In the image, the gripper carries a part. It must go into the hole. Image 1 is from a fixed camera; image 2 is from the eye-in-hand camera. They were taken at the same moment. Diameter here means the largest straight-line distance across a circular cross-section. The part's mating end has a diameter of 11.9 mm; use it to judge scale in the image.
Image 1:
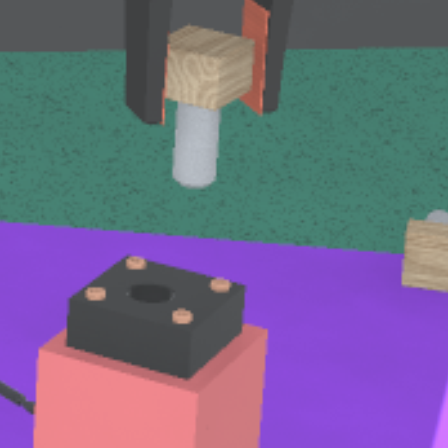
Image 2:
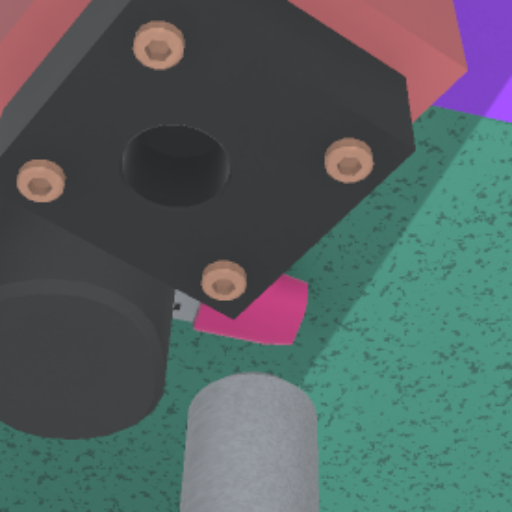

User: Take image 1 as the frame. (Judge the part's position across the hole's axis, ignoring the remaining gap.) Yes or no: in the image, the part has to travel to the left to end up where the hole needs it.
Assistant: Yes
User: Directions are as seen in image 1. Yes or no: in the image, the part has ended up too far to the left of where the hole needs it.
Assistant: No
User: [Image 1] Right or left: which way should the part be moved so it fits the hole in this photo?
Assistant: left
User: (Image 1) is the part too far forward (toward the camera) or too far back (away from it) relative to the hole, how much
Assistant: too far back, 2.2 mm
